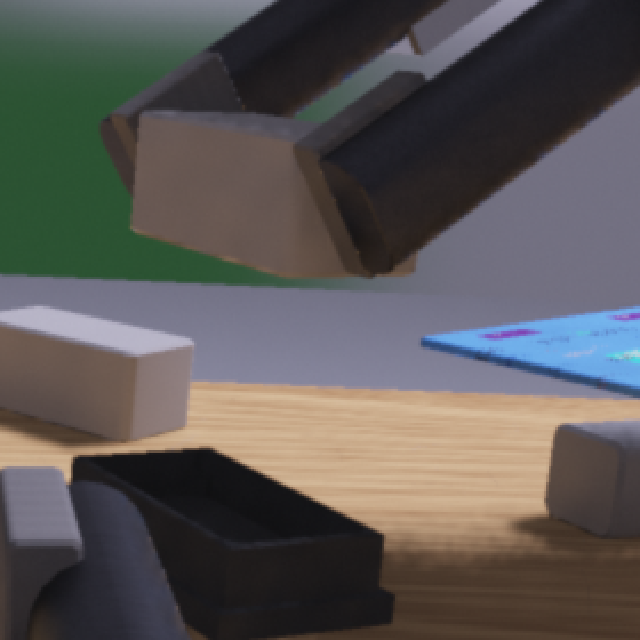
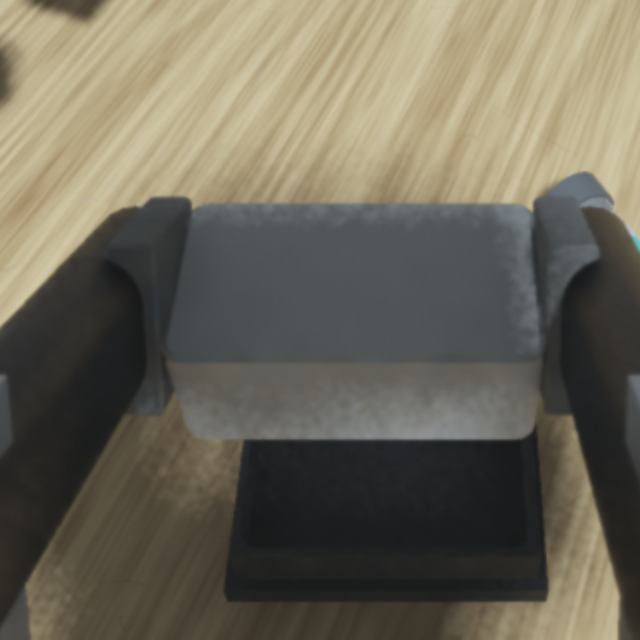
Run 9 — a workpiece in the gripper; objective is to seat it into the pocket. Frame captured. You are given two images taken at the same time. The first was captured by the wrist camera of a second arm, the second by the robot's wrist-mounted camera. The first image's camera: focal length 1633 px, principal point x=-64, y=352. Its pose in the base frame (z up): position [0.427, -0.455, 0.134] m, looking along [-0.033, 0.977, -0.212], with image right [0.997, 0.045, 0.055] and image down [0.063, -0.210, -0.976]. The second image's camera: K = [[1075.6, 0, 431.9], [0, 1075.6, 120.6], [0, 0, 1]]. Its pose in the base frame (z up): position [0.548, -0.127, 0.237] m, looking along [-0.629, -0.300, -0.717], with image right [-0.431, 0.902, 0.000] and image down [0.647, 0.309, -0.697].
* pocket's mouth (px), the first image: x=218, y=491
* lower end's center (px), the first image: x=264, y=252
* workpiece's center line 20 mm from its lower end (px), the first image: x=276, y=135
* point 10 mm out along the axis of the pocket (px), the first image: x=224, y=437
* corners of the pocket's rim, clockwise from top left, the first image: x=82, y=456, x=207, y=448, x=373, y=531, x=232, y=544
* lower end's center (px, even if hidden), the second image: x=364, y=360
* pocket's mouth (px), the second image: x=387, y=472
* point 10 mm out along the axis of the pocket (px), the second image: x=385, y=446
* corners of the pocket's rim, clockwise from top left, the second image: x=255, y=403, x=523, y=403, x=532, y=547, x=237, y=547
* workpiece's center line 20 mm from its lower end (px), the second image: x=357, y=283
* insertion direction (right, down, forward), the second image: [0.00, 0.70, 0.72]
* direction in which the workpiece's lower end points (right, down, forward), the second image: [0.00, 0.70, 0.72]
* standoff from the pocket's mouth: 43.6 mm
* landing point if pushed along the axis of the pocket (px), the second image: x=375, y=489
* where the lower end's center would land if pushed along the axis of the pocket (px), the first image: x=240, y=493
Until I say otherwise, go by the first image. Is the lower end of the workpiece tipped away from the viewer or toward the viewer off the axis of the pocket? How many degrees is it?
0°
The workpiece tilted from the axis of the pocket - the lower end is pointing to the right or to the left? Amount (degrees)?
0°
